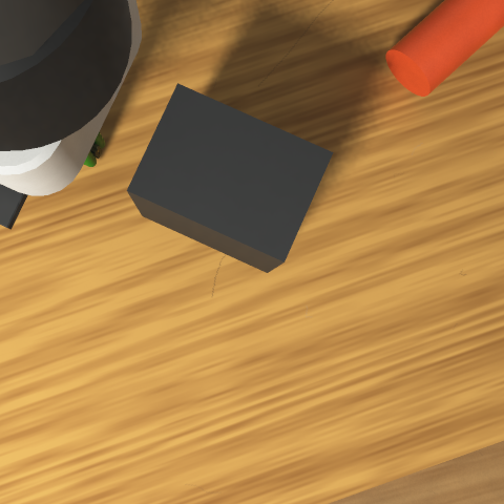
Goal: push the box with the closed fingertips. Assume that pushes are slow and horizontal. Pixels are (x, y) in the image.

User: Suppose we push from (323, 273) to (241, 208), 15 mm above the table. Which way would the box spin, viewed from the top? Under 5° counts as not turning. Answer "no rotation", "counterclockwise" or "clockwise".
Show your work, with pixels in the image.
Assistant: In the image, it goes mostly left.
The center of mass is at (227, 187). Projected to the push's height, it's at (225, 196).
The push's line passes through the center of mass.
Pushing left, through the center of mass, slides it with almost no turn.
Answer: no rotation
